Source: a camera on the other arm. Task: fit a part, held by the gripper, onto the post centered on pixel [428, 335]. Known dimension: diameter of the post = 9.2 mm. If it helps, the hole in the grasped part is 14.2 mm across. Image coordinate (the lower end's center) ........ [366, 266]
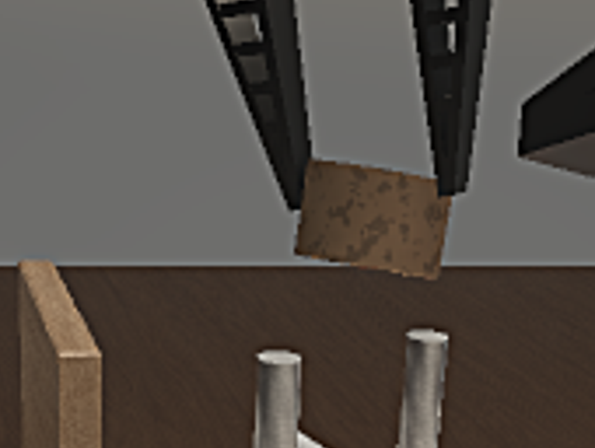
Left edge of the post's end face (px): [408, 334]
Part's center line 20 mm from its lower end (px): [380, 178]
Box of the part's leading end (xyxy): [293, 254, 437, 278]
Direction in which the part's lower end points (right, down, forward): [-0.16, 0.96, 0.21]
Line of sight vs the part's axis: 88.9°
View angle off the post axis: 75.1°
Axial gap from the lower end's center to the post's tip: 13 mm
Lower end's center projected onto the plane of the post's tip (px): [361, 320]
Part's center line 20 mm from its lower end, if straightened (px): [372, 178]
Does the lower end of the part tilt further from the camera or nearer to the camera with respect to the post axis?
Nearer
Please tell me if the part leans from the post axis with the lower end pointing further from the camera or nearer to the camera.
Nearer
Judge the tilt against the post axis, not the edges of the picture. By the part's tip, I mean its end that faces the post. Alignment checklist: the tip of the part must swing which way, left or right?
right
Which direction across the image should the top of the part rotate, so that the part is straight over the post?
Left
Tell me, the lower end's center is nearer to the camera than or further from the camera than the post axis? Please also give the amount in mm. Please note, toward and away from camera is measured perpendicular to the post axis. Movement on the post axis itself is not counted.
Hard to tell from this view: somewhere between 0 mm and 13 mm further. I'd look again from closer, or from another side.
